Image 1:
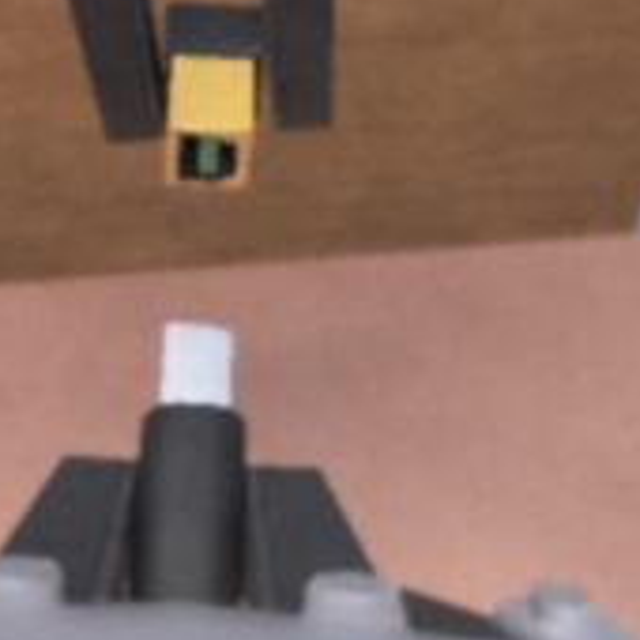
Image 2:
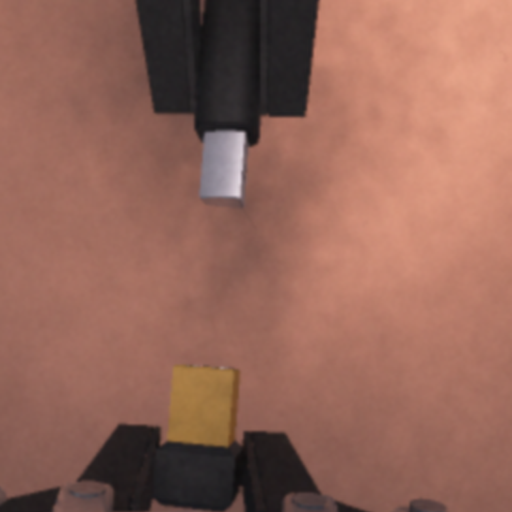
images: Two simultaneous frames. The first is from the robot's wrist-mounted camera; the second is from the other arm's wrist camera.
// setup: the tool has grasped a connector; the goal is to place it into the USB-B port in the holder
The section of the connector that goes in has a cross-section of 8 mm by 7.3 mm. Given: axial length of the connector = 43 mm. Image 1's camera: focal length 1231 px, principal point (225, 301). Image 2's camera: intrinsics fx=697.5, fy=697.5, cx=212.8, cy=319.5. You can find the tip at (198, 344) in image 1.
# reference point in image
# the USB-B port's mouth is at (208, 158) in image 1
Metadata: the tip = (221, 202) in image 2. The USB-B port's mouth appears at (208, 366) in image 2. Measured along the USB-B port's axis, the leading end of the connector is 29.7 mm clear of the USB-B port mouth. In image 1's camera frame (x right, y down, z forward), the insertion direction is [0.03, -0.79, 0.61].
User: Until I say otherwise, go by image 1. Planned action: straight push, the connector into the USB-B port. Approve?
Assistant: Yes. It's lined up and straight, so slide it straight in.
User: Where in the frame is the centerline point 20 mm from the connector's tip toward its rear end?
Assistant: (190, 499)
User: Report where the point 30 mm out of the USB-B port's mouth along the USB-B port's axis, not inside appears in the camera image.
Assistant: (198, 346)
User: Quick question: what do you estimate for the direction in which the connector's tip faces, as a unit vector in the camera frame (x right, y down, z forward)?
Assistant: [0.03, -0.79, 0.61]
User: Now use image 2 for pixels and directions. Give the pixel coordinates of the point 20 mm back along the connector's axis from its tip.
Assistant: (230, 94)
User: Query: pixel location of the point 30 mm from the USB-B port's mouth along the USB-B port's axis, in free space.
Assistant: (221, 200)
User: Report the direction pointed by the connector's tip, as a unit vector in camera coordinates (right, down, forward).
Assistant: [-0.08, 1.00, -0.05]
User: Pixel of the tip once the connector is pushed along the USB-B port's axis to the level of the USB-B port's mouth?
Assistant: (208, 366)
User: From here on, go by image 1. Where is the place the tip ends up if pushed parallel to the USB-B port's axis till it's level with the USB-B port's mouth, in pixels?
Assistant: (208, 158)
